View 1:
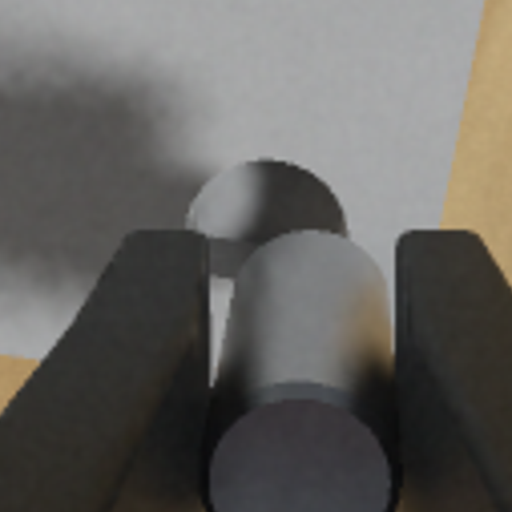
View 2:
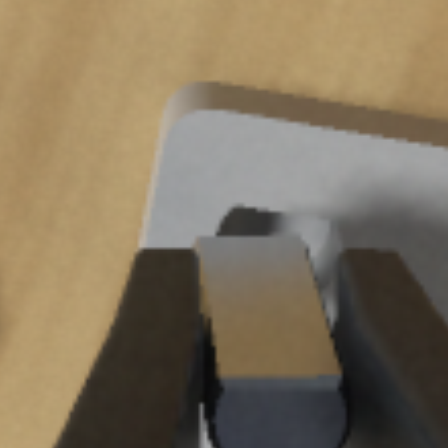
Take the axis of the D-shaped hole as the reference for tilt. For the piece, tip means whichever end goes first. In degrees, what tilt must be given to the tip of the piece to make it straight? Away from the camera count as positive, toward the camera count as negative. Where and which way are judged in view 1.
-2°

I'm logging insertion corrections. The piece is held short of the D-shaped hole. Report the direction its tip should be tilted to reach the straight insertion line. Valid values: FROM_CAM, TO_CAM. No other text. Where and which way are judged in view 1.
TO_CAM

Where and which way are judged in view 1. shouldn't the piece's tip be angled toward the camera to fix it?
yes

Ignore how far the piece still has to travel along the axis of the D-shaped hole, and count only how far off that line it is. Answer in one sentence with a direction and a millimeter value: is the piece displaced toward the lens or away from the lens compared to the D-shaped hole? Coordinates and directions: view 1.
It is displaced 2.2 mm away from the lens.

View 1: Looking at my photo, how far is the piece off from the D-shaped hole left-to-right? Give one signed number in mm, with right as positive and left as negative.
+4.4 mm

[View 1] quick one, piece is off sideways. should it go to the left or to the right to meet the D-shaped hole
to the left

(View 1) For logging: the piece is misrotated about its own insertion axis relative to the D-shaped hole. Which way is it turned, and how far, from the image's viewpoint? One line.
counterclockwise 10 degrees
